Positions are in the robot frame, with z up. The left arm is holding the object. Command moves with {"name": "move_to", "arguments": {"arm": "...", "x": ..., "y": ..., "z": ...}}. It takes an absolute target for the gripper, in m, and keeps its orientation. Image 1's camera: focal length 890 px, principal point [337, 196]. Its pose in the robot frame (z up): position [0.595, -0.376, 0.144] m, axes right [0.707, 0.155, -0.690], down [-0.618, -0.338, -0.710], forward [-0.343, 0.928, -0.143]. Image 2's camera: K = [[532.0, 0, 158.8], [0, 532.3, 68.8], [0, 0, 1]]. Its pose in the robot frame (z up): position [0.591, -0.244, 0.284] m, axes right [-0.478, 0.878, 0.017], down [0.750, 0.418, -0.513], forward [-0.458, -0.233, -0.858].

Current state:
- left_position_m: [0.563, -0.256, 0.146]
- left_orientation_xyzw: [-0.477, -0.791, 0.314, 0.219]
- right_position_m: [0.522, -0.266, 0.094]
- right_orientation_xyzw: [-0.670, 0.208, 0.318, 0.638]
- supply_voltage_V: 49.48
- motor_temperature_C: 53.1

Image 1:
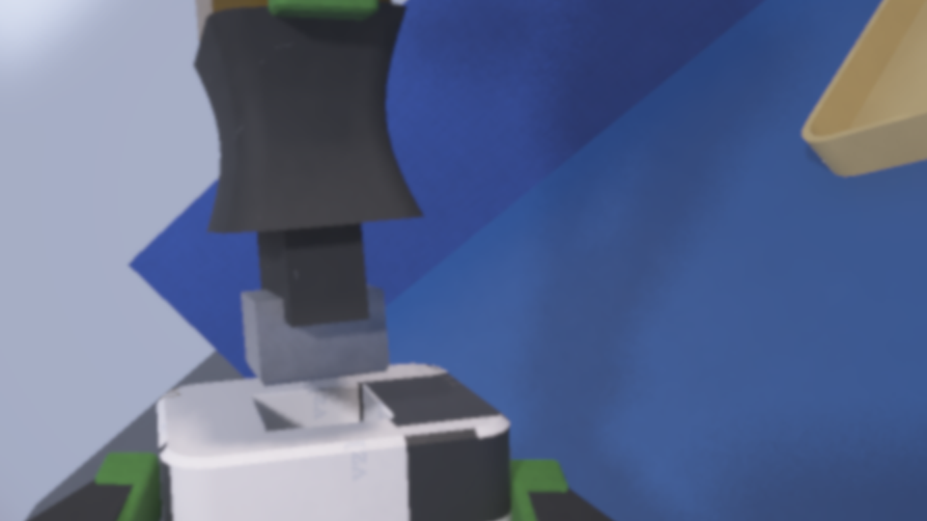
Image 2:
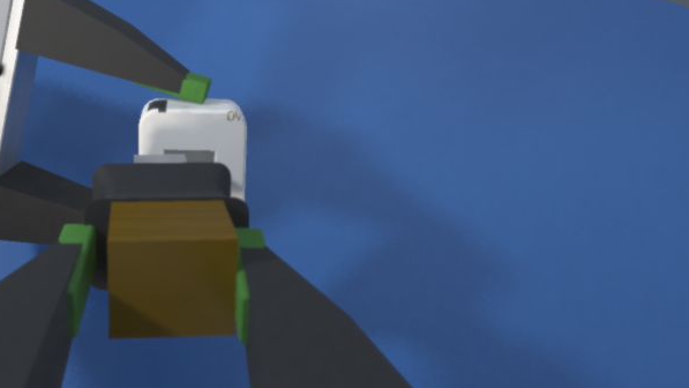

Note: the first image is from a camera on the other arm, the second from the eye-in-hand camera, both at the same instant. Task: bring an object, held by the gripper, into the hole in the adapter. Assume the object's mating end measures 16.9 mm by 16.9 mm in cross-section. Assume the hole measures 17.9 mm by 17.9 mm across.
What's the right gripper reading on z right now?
0.094
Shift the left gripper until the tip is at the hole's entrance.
{"name": "move_to", "arguments": {"arm": "left", "x": 0.555, "y": -0.248, "z": 0.139}}
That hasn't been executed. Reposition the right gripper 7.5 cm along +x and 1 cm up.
{"name": "move_to", "arguments": {"arm": "right", "x": 0.597, "y": -0.266, "z": 0.104}}
